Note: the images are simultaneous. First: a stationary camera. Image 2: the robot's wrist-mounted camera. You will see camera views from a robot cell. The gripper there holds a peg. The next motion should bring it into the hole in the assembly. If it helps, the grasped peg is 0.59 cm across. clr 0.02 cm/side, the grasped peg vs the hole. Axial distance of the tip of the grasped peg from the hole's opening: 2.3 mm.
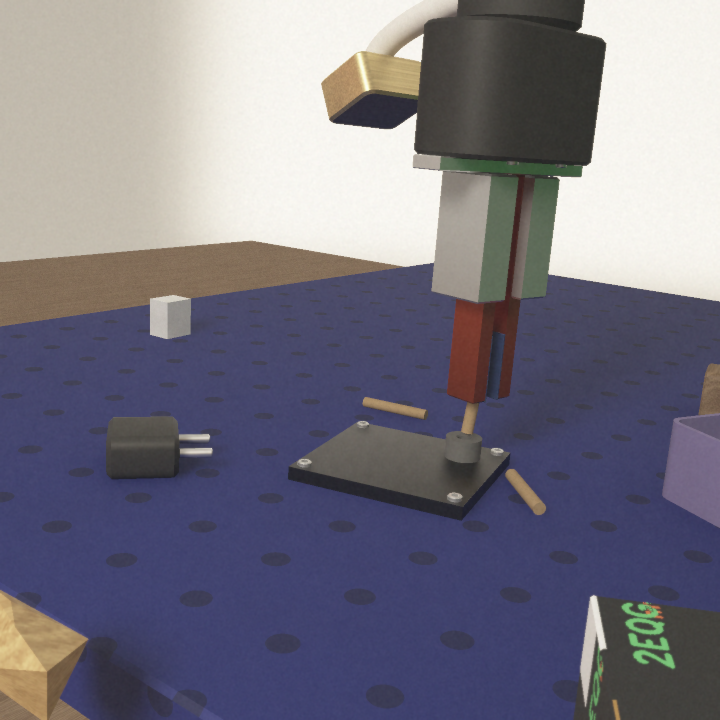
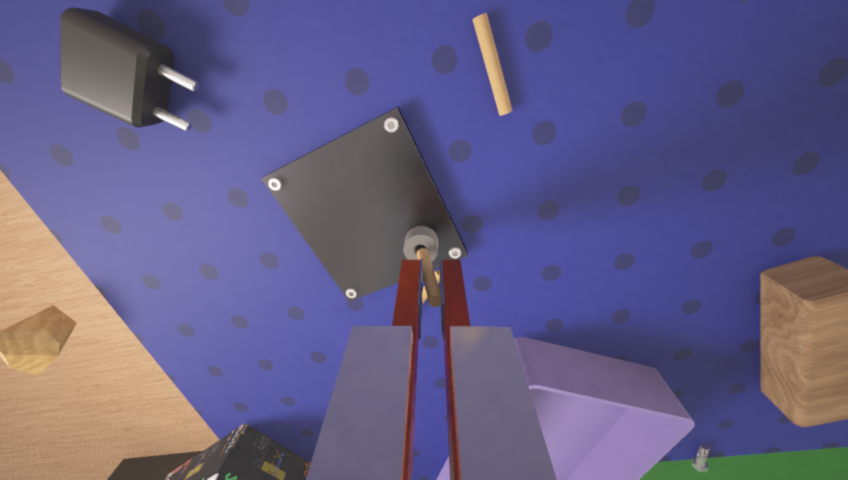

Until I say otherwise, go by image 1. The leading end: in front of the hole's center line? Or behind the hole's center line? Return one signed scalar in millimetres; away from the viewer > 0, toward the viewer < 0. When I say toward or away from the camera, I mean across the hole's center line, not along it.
+0.4

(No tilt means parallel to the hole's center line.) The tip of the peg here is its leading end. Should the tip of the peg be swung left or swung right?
It should be swung right.

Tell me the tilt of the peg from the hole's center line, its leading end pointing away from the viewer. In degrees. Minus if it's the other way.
-8

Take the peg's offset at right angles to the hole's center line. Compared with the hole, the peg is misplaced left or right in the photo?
Right

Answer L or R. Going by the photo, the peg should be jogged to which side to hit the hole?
L
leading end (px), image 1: [467, 432]
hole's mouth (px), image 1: [464, 437]
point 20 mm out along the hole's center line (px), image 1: [467, 398]
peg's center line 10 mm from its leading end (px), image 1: [471, 412]
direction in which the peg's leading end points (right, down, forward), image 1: [-0.19, 0.97, 0.13]
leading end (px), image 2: [422, 253]
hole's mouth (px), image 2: [420, 250]
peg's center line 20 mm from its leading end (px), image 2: [428, 274]
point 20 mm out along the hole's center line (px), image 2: [418, 271]
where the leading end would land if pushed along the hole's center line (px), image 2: [422, 251]
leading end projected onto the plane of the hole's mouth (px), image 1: [466, 437]

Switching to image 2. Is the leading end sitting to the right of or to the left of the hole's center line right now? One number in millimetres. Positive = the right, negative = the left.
+1.1

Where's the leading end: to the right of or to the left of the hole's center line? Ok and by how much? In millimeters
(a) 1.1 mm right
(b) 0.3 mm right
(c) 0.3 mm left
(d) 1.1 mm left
a

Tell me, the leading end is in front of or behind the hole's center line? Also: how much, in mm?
0.6 mm behind
